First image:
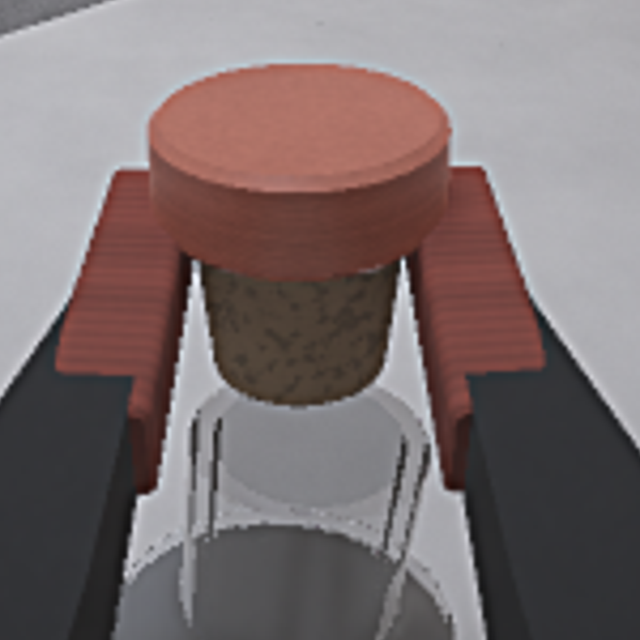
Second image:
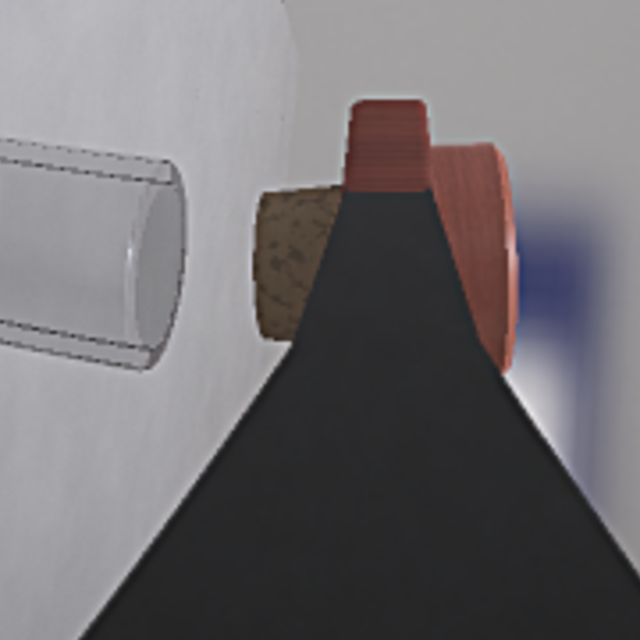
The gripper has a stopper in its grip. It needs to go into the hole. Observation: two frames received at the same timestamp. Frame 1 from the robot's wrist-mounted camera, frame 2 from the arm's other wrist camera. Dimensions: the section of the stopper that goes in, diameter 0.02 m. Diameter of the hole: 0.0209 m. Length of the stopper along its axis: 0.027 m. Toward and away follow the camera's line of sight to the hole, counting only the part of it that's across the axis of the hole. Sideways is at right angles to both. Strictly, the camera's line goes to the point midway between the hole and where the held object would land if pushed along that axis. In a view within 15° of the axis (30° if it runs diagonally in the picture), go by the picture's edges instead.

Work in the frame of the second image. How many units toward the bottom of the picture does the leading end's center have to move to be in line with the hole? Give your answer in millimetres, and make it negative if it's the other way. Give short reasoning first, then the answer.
Leading end at (264, 266), hole at (160, 266)
Gap along the axis ≈ 12.7 mm
Pushed straight in, it lands at (158, 252)
Its miss has a component of 13.4 px toward the top of the picture
Scale that way ≈ 8.23 px/mm
Offset = 13.4 / 8.23 = 1.6 mm
Answer: 1.6
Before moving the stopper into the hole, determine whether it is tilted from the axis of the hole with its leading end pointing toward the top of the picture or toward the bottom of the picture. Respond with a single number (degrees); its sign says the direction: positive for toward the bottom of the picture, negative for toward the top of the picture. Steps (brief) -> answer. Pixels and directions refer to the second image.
Leading end at (264, 266)
20 mm back along its center line: (438, 264)
If it were straight, that would be at (437, 281)
The difference has a component of 17.3 px toward the top of the picture
At about 8.54 px/mm, that's 17.3 / 8.54 = 2.0 mm
Its rear end leans asin(2.0 / 20) = 6° that way, so its leading end points toward the bottom of the picture
Answer: 6
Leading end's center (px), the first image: (300, 354)
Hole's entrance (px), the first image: (310, 440)
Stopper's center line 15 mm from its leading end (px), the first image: (299, 230)
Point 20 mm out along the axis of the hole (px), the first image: (329, 296)
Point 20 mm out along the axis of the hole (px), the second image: (326, 286)
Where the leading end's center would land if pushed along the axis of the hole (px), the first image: (289, 442)
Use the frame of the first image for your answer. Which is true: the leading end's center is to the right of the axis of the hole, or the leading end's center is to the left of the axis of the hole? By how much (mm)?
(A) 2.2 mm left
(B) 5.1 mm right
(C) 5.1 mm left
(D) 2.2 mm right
A
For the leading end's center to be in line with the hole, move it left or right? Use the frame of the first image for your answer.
Right
